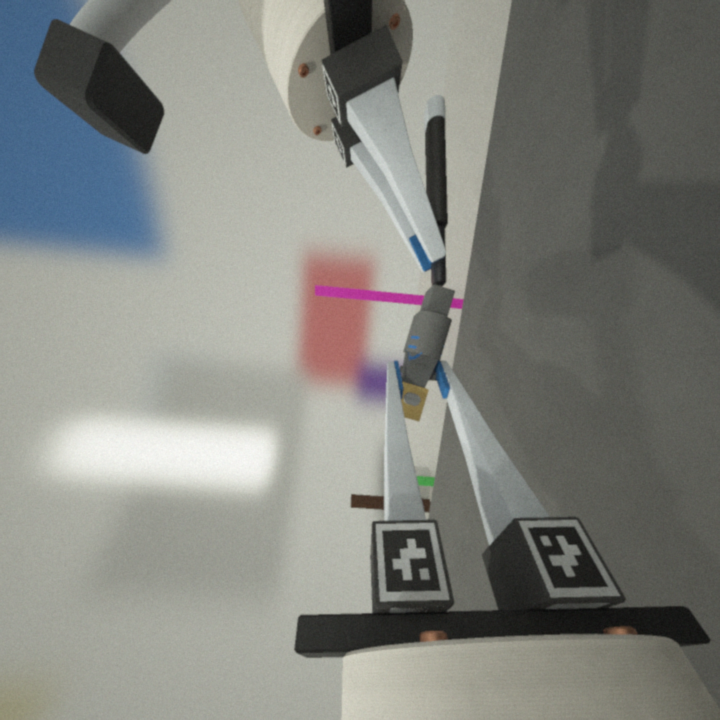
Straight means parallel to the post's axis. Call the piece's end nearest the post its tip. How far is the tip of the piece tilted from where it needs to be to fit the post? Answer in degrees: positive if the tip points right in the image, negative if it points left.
+17°
